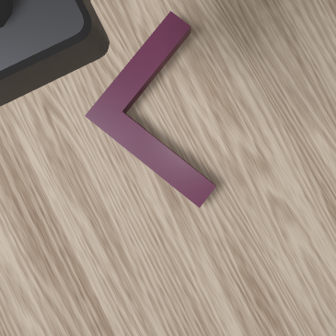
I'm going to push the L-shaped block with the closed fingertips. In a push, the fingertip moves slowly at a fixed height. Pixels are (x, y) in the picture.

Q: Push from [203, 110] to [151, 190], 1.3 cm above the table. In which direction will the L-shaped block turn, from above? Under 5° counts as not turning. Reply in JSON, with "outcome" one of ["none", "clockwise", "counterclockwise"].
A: {"outcome": "clockwise"}
